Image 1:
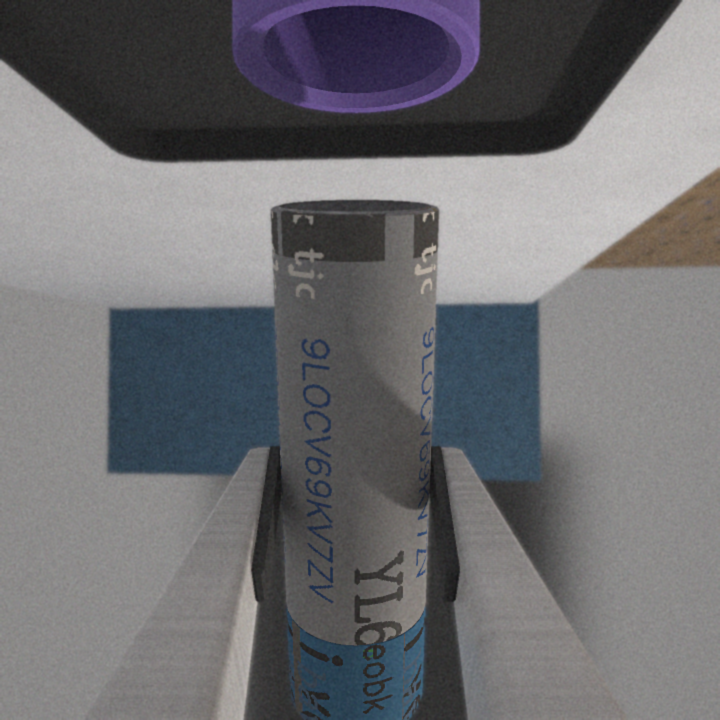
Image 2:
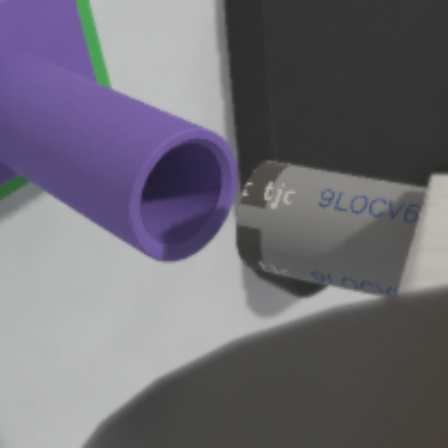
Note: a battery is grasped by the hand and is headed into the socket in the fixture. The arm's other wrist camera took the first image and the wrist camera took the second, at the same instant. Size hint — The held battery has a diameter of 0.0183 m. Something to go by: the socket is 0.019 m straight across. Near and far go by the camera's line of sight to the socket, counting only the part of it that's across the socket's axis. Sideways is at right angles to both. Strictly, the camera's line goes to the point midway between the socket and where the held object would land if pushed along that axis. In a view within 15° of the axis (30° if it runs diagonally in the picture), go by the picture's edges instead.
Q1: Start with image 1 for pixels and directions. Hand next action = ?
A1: Swing the battery's tail end 19° toward the camera, pivoting on its tip. Shift the battery 4.3 mm toward the camera. Then slide it straight in.
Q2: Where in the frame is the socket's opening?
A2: x=356, y=65
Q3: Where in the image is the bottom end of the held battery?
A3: x=354, y=204
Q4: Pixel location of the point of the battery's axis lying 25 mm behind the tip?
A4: x=355, y=417
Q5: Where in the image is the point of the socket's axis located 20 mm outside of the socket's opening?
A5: x=356, y=258
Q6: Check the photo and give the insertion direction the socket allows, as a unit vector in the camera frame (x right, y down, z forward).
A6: [0.00, -1.00, 0.04]
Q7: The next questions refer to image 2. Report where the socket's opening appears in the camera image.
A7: x=187, y=197
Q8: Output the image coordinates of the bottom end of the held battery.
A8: x=258, y=214
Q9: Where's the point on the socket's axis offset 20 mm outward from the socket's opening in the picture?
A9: x=269, y=237
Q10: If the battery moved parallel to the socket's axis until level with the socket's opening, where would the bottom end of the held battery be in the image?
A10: x=205, y=189
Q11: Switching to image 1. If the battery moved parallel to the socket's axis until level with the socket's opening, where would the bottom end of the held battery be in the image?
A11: x=354, y=84
